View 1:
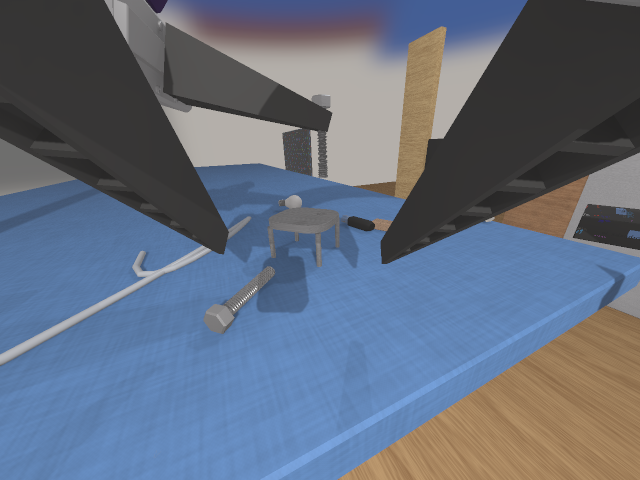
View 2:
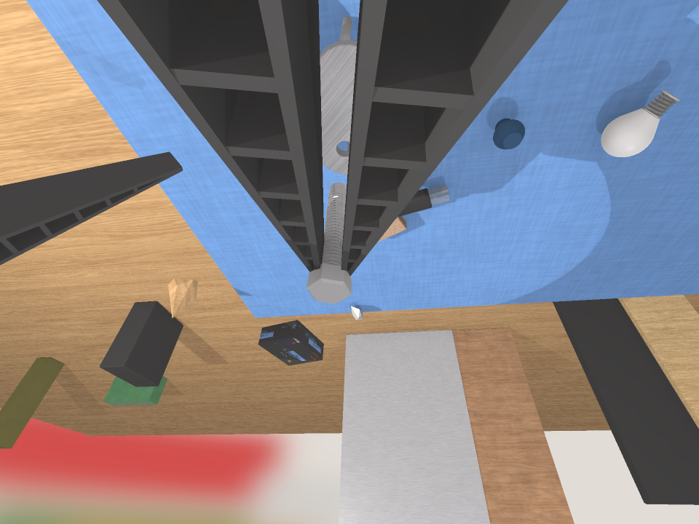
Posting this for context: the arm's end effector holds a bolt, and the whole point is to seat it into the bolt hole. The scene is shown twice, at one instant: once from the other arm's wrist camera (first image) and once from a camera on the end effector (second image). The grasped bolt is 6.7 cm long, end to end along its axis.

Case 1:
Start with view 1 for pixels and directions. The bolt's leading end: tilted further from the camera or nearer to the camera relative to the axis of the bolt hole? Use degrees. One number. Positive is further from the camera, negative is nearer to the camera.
0
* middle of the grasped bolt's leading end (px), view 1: (323, 177)
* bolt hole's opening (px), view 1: (321, 213)
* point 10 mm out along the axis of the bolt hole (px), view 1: (321, 204)
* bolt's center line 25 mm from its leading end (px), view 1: (322, 149)
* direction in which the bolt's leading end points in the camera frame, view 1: [0.03, 0.92, 0.40]
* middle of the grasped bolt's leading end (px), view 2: (338, 189)
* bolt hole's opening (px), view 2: (344, 149)
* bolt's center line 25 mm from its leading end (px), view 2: (335, 221)
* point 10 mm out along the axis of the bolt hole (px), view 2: (344, 158)
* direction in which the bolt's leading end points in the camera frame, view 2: [0.02, -0.76, 0.65]
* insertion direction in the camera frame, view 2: [0.02, -0.76, 0.65]
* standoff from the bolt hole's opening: 37 mm
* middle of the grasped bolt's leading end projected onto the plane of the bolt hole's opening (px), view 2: (341, 152)
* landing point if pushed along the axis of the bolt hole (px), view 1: (324, 214)

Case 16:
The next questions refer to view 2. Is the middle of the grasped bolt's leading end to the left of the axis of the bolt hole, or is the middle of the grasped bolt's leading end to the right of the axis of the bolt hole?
left
